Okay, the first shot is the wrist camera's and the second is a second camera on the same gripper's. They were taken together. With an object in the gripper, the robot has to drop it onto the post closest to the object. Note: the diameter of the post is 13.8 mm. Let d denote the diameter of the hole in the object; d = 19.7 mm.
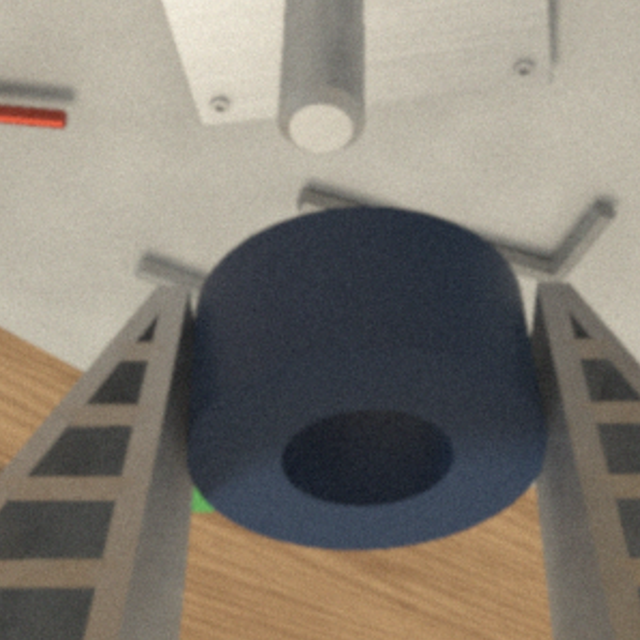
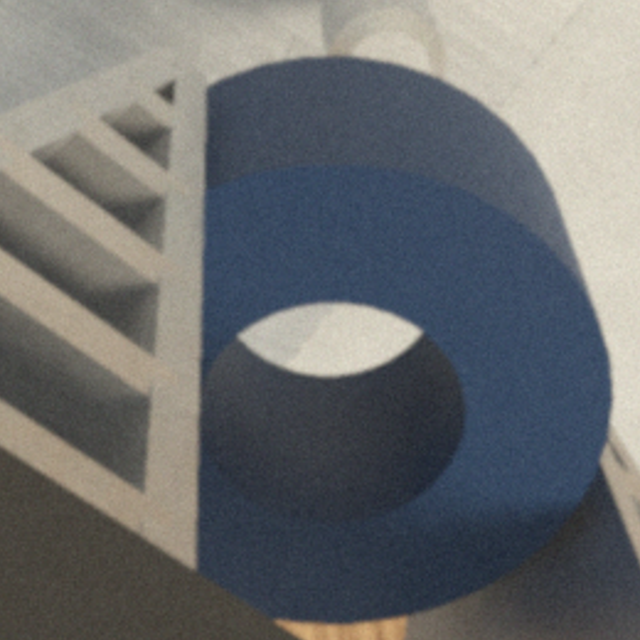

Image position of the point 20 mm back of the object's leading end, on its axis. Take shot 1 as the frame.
(367, 455)
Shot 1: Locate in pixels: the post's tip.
(321, 129)
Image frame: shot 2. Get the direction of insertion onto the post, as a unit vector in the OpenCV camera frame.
[-0.01, -0.54, 0.84]
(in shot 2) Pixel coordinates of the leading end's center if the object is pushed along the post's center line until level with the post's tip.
(312, 80)
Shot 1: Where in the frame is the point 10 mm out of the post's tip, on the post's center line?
(319, 173)
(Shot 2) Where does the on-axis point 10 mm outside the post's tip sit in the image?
(395, 108)
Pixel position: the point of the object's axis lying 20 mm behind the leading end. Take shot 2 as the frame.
(331, 413)
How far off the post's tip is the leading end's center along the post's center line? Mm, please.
44.0 mm
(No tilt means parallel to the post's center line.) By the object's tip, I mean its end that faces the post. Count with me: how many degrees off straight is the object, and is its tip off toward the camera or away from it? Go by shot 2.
2 degrees, away from the camera.
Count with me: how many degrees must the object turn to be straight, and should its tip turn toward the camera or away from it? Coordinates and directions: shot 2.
2 degrees, toward the camera.
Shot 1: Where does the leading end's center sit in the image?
(359, 321)
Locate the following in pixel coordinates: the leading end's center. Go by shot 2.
(328, 280)
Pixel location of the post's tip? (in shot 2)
(387, 72)
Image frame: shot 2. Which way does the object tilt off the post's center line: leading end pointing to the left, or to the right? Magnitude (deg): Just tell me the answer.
right, 2°
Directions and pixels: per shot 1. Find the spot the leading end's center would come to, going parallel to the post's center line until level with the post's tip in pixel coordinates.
(358, 96)
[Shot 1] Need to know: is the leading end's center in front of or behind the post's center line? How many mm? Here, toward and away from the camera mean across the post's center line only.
in front, 6.6 mm
